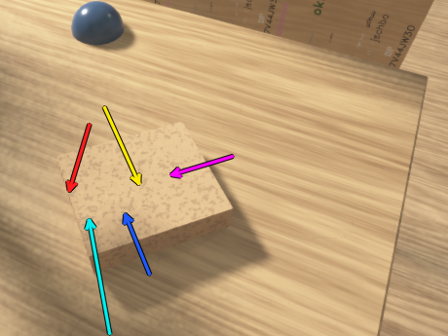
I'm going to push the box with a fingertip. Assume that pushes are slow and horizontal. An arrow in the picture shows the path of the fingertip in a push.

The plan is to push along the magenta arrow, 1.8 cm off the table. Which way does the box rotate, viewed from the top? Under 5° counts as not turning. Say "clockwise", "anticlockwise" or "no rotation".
no rotation
